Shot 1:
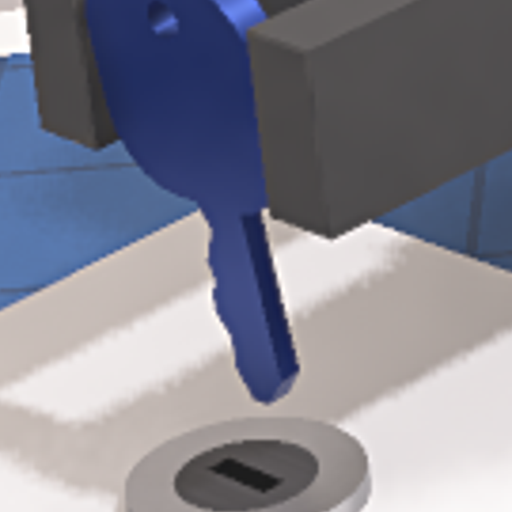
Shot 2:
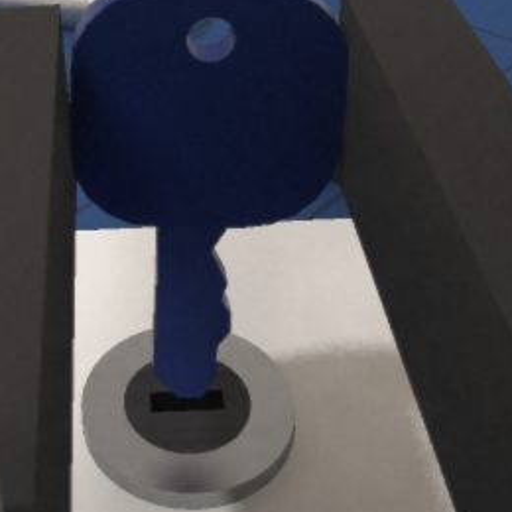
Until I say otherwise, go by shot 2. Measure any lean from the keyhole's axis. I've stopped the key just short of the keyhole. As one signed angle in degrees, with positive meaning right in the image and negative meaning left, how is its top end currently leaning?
3°
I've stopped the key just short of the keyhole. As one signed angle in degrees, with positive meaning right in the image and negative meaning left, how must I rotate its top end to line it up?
-3°
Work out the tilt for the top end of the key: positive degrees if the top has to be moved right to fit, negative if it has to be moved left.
-3°
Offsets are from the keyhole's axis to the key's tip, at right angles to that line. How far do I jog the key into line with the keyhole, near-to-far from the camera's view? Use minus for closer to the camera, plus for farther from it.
+4.2 mm
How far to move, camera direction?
4.2 mm away from the camera.
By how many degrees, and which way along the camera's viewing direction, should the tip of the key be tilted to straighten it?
4° away from the camera
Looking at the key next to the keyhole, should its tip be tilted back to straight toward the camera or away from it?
Its tip should be tilted back away from the camera.
